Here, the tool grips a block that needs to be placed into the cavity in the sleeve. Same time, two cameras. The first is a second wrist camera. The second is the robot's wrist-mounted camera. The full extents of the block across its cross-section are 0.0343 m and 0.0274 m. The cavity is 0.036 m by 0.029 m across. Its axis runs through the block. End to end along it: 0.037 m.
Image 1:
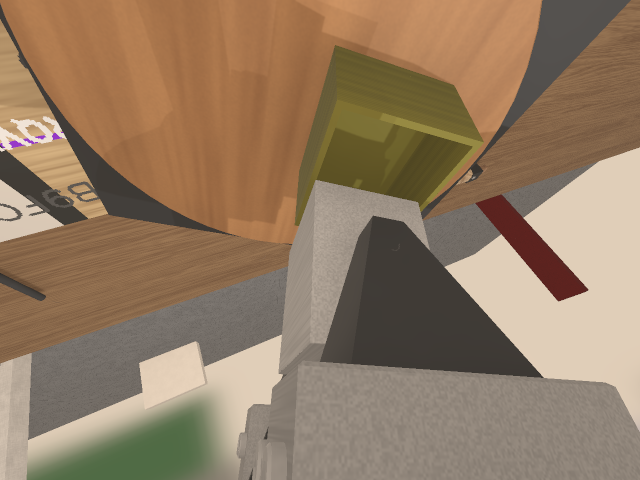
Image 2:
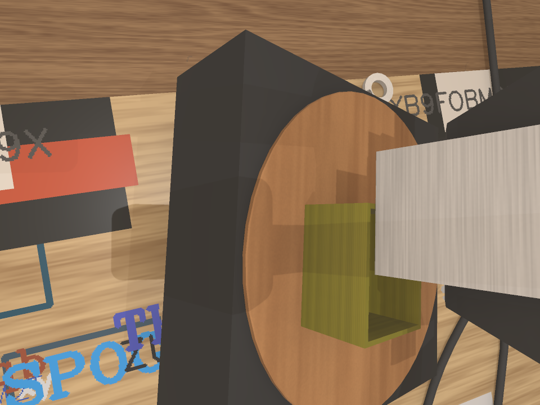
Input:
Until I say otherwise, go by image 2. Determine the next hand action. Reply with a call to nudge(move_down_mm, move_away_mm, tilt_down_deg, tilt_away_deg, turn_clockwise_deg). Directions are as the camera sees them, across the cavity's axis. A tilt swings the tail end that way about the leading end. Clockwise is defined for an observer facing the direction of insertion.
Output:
nudge(17.1, -0.4, 0, 0, 0)

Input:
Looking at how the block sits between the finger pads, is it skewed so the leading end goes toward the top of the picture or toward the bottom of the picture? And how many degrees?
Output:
down, 1°
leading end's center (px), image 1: (345, 230)
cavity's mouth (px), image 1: (372, 191)
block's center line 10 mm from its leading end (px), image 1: (346, 259)
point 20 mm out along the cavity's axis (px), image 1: (381, 260)
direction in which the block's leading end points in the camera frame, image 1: [0.02, -0.83, 0.56]
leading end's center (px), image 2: (400, 214)
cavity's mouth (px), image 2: (396, 271)
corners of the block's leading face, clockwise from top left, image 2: (375, 151), (421, 165), (420, 269), (374, 274)
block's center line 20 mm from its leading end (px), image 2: (472, 214)
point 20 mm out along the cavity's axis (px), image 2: (469, 281)
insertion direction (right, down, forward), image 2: [-0.65, 0.03, 0.76]
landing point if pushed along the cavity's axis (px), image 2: (399, 214)
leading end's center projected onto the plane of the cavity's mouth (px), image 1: (345, 229)
